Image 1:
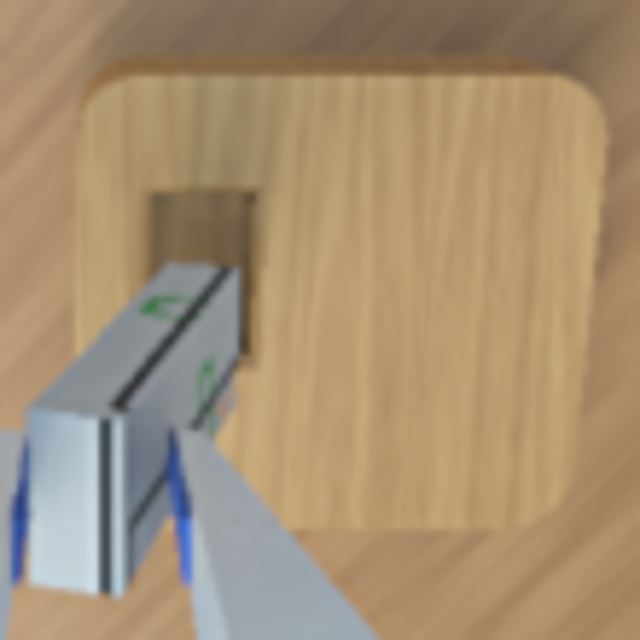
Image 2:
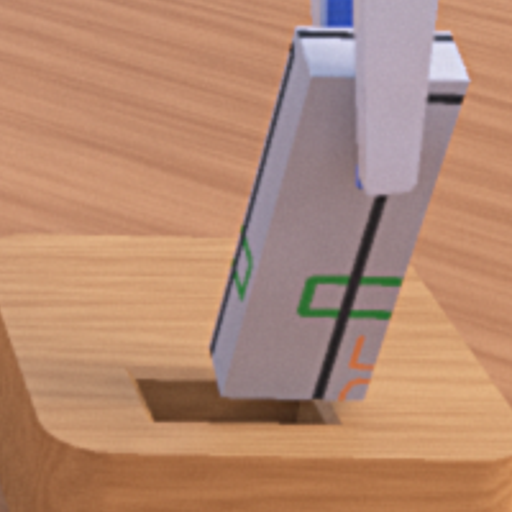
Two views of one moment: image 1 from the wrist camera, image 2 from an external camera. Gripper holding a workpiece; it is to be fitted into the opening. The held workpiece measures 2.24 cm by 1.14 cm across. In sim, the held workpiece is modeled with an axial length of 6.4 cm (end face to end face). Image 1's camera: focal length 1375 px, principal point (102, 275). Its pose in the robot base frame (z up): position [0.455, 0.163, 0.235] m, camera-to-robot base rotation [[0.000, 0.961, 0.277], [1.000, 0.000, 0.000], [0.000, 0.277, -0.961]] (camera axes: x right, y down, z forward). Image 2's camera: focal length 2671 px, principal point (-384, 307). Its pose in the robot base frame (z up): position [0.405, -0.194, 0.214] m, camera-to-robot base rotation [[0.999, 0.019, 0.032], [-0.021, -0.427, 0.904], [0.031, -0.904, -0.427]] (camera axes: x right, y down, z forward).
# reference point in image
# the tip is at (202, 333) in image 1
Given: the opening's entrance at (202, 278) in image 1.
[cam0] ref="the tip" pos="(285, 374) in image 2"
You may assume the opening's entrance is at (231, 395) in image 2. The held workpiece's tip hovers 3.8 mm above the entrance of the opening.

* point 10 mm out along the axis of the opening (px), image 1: (206, 296)
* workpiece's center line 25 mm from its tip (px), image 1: (161, 388)
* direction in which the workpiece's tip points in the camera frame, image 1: [0.30, -0.27, 0.91]
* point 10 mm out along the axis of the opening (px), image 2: (240, 338)
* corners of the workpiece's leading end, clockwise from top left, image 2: (208, 347), (347, 351), (363, 402), (221, 398)
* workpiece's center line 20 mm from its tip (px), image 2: (313, 280)
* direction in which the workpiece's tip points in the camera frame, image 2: [-0.05, 0.73, 0.68]
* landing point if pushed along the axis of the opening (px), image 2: (281, 396)
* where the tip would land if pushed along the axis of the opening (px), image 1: (201, 325)
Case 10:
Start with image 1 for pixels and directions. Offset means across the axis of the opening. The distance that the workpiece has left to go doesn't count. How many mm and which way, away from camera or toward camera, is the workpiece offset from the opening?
7.7 mm away from the camera.
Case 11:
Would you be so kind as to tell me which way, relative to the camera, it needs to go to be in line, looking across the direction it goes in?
Toward the camera
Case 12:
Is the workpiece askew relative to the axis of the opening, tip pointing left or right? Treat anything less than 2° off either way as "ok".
right
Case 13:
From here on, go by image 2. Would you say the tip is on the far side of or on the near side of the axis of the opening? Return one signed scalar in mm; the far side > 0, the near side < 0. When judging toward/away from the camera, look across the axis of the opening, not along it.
+2.3
